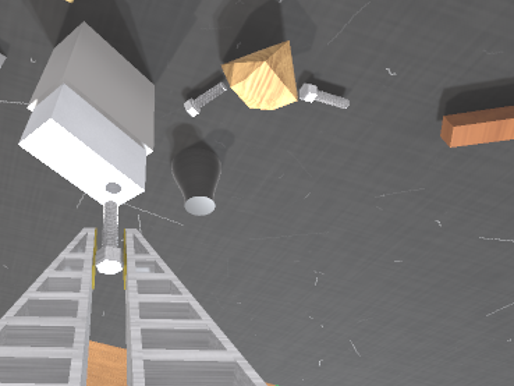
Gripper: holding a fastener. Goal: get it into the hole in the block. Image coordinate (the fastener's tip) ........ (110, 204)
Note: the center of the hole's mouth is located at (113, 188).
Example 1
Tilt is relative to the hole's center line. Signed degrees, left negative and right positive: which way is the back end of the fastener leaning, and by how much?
+5.0°

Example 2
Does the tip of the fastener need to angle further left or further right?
Further right

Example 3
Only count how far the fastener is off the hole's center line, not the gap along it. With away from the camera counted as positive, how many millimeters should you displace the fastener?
2.5 mm

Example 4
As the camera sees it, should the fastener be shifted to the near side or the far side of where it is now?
the far side
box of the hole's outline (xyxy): [104, 182, 121, 193]
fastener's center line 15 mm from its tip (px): (110, 239)
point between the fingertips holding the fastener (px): (110, 239)
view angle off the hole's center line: 50.4°
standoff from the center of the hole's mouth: 10.5 mm
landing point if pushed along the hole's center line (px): (113, 184)
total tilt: 5.0°
